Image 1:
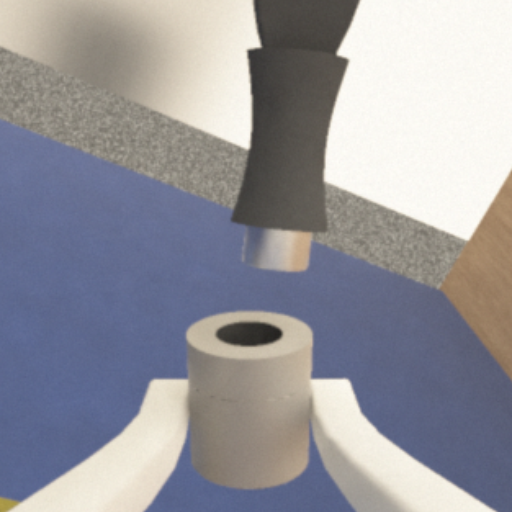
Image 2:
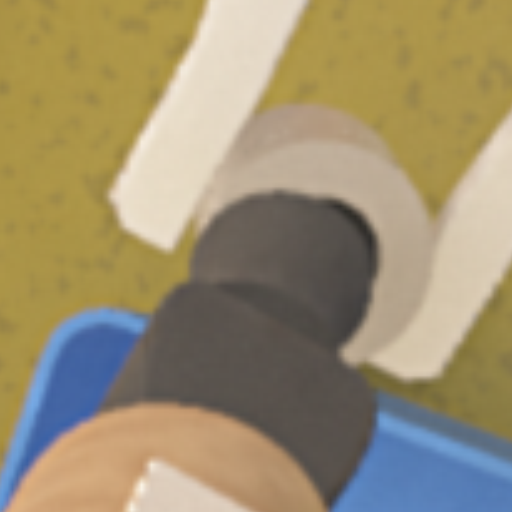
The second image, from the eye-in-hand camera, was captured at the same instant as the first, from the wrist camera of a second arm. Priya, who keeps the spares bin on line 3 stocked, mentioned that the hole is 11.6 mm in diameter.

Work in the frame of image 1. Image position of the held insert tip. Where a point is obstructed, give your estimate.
[274, 265]
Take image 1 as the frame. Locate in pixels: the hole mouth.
[249, 333]
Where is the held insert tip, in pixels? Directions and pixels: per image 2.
[289, 259]
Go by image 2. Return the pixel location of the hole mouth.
[318, 258]
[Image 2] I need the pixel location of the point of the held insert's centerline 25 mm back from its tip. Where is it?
[252, 351]
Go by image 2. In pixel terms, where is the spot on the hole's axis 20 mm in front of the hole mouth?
[335, 306]
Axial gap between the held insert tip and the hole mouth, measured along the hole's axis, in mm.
12.0 mm
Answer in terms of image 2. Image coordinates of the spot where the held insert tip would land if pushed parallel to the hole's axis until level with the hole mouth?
[280, 232]
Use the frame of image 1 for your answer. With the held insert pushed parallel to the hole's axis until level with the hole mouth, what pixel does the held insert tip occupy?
[273, 334]
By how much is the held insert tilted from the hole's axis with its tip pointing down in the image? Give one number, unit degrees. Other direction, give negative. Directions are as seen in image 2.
-5.2
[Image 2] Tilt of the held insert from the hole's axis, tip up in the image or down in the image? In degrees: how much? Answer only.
5.2° up
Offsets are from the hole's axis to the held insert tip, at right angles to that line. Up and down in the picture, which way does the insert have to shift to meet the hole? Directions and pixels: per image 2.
Down
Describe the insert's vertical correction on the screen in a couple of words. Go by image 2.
Move it down
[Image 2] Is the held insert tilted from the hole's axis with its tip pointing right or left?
right
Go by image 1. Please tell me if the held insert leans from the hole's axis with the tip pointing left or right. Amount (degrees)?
5.9° left
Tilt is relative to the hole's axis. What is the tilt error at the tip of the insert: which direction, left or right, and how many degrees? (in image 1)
Left, 5.9°
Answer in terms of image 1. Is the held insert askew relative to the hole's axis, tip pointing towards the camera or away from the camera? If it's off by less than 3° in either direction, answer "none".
towards
